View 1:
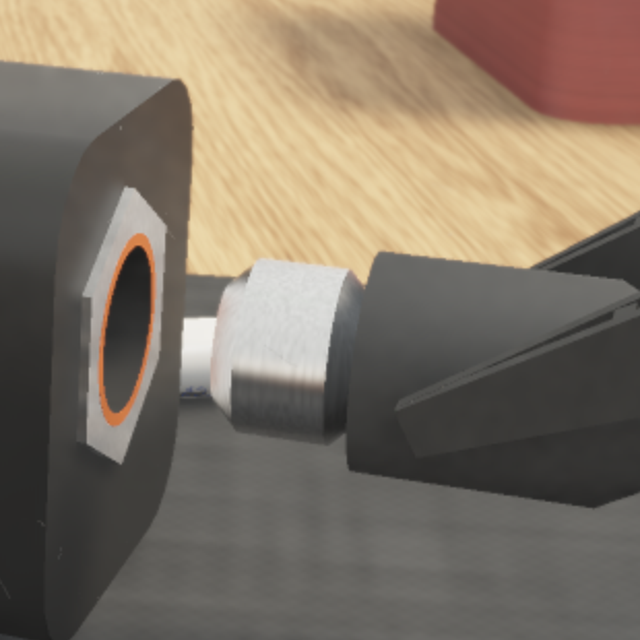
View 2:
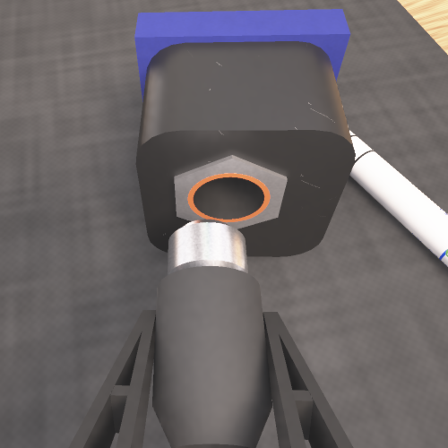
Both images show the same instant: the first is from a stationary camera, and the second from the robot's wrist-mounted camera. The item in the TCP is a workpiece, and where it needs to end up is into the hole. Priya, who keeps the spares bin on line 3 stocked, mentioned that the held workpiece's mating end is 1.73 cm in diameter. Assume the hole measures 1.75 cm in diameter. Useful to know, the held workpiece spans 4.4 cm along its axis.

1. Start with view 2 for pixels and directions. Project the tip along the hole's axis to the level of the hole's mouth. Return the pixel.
(206, 193)
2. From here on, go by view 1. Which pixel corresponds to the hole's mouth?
(127, 329)
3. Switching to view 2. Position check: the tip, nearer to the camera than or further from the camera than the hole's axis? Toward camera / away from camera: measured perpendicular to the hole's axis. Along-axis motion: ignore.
Nearer
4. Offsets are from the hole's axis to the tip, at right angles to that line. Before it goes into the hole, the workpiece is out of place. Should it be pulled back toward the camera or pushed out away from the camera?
Pushed out
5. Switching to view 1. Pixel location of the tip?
(224, 341)
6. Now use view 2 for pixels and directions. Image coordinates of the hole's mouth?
(228, 199)
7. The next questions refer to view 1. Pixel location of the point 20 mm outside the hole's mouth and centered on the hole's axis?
(319, 357)
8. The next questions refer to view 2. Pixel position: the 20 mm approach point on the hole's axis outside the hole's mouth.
(231, 272)
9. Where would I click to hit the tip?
(206, 233)
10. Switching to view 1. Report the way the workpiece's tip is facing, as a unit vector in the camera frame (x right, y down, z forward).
[-0.95, -0.12, 0.28]
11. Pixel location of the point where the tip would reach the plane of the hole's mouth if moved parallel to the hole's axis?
(113, 325)
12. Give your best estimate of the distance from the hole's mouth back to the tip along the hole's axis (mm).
12 mm
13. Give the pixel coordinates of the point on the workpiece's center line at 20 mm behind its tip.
(428, 369)
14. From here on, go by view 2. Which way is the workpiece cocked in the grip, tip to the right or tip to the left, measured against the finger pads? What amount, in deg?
Left, 1°
